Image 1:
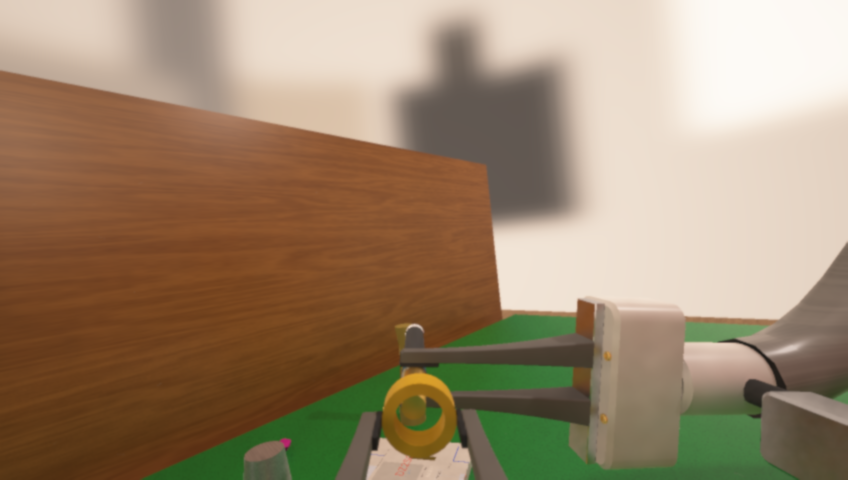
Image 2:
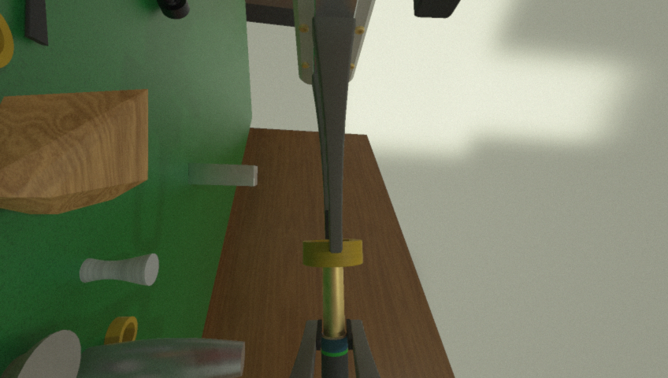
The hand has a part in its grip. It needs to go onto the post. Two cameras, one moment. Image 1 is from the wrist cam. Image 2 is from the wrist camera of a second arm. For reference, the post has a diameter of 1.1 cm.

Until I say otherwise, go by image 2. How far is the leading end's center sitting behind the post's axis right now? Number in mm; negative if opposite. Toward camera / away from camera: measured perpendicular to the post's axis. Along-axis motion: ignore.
-2.4

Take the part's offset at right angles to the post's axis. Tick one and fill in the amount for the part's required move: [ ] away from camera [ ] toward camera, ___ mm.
Away from camera, 2.4 mm
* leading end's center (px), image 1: (419, 407)
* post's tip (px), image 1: (413, 407)
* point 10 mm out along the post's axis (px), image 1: (413, 418)
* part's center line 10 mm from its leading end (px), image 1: (419, 418)
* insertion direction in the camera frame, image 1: [-0.02, -0.02, 1.00]
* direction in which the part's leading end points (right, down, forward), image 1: [-0.01, -0.02, 1.00]
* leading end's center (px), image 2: (332, 263)
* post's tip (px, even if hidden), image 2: (332, 263)
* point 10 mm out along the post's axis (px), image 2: (332, 243)
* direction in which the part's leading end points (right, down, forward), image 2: [0.02, 0.99, -0.12]
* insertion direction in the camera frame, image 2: [0.02, 0.99, -0.12]
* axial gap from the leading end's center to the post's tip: 0.2 mm
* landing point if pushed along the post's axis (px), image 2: (332, 263)
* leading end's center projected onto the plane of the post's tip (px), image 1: (419, 407)

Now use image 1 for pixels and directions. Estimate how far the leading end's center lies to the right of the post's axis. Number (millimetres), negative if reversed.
2.4

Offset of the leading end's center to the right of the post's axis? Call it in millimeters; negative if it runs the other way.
2.4
